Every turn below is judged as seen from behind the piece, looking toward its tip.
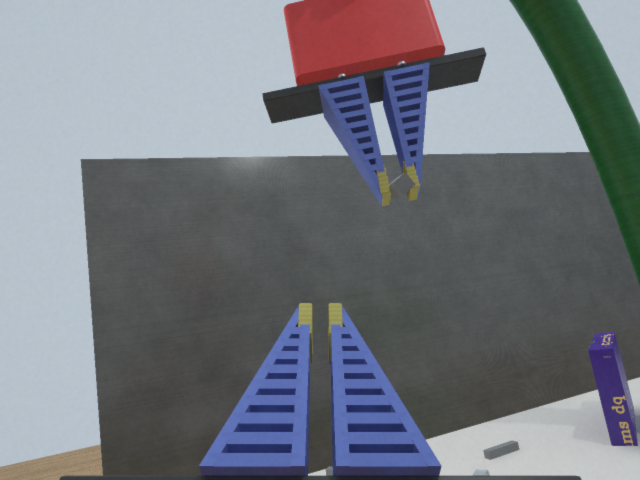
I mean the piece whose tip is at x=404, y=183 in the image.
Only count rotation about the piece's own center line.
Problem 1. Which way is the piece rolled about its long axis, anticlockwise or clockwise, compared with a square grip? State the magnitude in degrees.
31° clockwise
